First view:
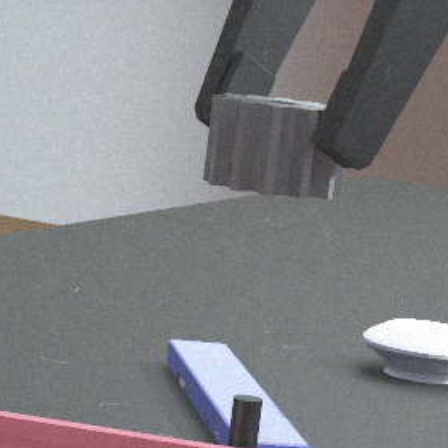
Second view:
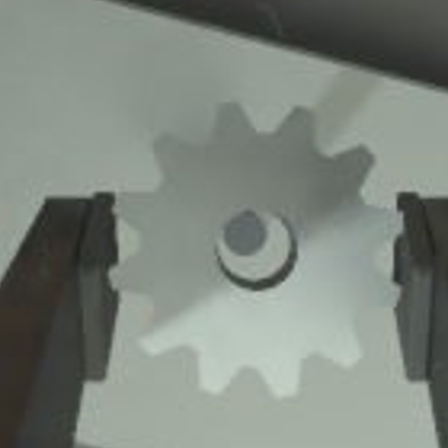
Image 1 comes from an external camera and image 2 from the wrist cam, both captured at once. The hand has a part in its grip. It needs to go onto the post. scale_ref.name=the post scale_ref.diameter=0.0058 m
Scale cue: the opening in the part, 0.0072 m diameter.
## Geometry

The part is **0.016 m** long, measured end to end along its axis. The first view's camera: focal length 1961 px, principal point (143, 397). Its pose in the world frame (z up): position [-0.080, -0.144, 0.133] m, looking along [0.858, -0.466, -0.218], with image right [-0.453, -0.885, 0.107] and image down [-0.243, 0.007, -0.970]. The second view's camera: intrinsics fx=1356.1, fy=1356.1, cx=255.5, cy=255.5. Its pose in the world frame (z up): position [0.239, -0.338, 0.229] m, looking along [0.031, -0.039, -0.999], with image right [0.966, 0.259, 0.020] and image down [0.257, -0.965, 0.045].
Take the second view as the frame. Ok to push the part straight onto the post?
Yes. It's lined up and straight, so guide it straight on.
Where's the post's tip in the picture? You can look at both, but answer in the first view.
(248, 398)
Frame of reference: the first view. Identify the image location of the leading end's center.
(271, 188)
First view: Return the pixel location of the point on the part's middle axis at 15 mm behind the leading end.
(281, 110)
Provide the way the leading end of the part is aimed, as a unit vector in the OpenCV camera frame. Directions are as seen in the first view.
[-0.11, 0.97, 0.22]
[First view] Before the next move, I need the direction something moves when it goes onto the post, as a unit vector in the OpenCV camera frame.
[-0.11, 0.97, 0.22]
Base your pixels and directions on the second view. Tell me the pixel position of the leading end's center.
(254, 243)
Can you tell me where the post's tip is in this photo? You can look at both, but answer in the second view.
(244, 234)
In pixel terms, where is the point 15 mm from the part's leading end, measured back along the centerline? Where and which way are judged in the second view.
(256, 249)
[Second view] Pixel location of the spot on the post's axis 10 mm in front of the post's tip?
(245, 236)
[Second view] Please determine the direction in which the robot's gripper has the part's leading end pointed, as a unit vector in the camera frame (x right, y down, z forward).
[-0.02, -0.04, 1.00]
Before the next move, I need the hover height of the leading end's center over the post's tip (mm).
41.6 mm
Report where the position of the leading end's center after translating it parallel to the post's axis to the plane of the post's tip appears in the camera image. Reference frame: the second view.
(248, 232)
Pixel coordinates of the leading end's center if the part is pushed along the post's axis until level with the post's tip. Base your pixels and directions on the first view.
(245, 397)
